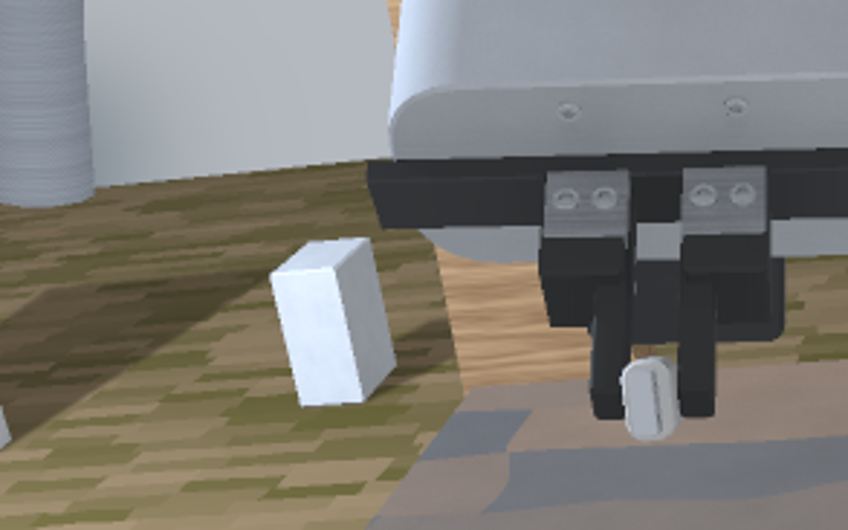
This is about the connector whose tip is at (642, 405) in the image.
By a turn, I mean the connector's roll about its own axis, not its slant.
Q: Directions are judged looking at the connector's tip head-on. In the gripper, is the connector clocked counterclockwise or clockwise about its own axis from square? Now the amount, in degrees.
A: Counterclockwise, 6°
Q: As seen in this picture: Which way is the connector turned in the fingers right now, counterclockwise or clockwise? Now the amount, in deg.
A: Counterclockwise, 6°
